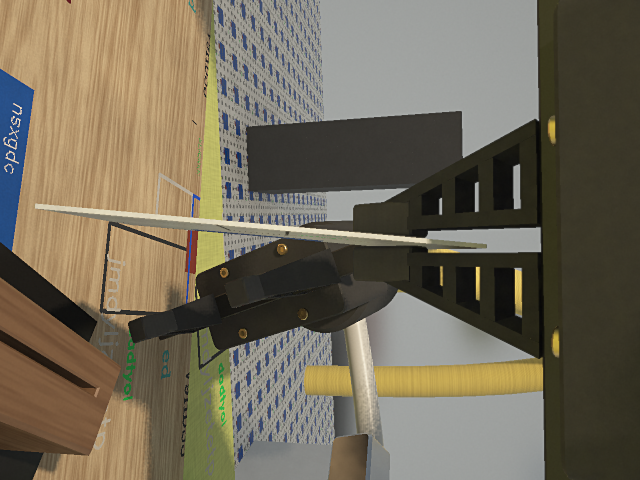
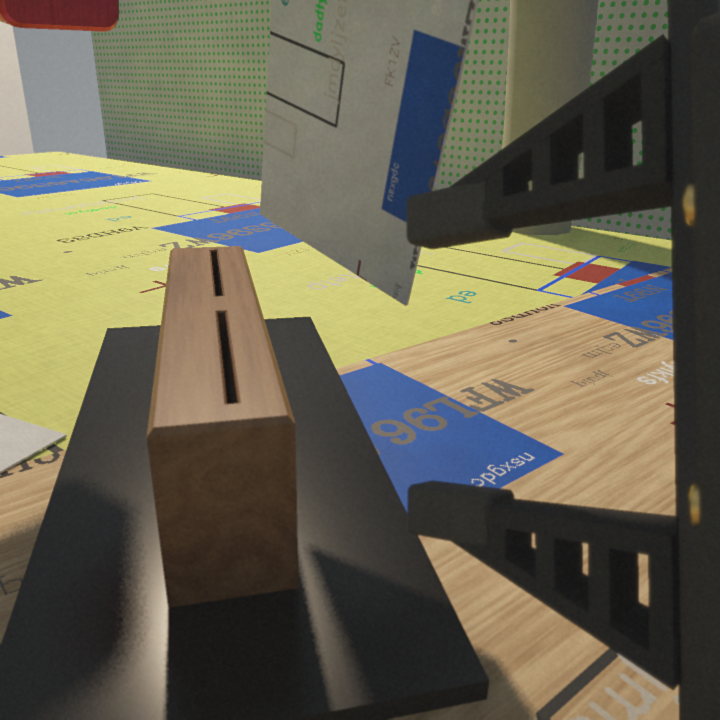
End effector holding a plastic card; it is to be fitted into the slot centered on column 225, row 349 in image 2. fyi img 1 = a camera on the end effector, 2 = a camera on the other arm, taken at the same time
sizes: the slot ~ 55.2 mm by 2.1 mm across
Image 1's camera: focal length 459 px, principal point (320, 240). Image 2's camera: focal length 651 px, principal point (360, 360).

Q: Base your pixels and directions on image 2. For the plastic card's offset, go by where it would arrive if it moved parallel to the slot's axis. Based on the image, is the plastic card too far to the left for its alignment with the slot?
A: No
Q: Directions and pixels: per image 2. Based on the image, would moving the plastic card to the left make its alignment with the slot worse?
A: No
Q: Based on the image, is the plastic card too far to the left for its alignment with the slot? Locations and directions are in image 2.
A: No
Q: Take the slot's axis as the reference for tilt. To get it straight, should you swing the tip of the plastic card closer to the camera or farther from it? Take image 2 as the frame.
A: closer
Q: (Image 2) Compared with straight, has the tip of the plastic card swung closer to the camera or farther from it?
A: farther
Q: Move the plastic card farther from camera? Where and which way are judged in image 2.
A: No
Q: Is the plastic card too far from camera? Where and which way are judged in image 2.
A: Yes
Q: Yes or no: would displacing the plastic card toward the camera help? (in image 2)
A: Yes
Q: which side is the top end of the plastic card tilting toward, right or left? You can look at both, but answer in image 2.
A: right
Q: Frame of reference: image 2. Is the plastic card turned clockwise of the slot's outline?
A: No.
